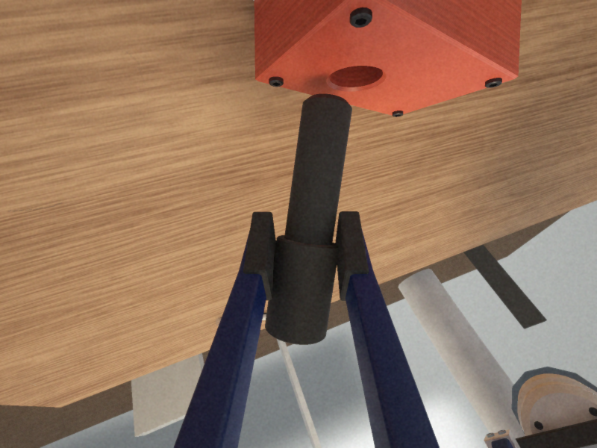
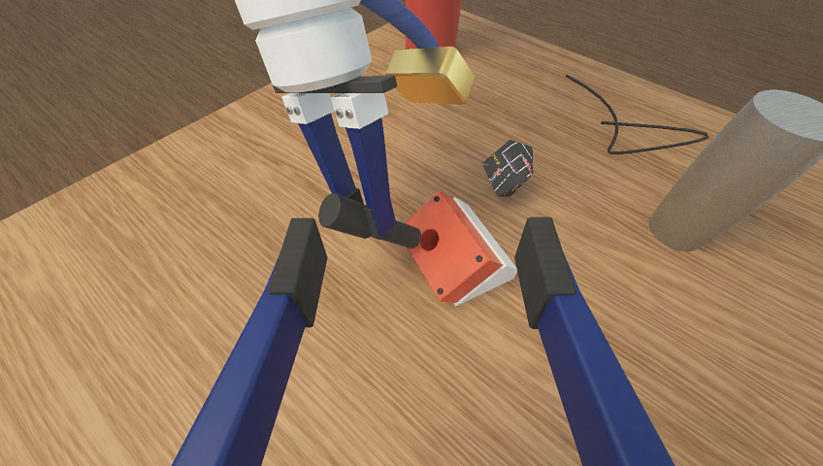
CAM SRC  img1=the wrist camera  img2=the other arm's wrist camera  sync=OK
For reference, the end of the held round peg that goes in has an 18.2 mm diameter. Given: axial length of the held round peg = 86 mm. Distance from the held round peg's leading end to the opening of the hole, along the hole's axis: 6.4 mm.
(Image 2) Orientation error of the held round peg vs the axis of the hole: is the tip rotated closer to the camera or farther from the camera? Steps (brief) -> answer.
If it were straight, the held round peg would be seen about 36° from end-on
It's seen about 44° from end-on
Its back end leans 44 - 36 = 8° farther from the camera, so its tip points closer to the camera
Final answer: Closer
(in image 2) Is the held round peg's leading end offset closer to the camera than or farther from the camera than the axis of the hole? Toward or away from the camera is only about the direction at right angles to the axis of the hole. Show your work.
Image 2: tip at (414, 238), hole at (428, 239)
Image 1: tip at (328, 101), hole at (355, 79)
Let g be the gap along the axis, d the offset away from image 2's camera, and s the offset downward in image 2
s ≈ 2.9 mm
In image 2 it looks 11.3 mm out along the axis: 0.56 g + 0.83 d - 0.01 s = 11.3
In image 1 it looks 6.3 mm out along the axis: 0.92 g - 0.08 d + 0.38 s = 6.3
Solving: g = 6.5 mm, d = 9.3 mm
Final answer: Farther
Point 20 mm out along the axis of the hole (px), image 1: (355, 137)
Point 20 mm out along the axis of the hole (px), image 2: (415, 234)
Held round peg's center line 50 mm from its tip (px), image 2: (369, 223)
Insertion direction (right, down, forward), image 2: [0.56, 0.21, 0.80]
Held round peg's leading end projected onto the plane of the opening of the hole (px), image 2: (418, 239)
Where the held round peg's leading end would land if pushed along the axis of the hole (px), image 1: (328, 83)
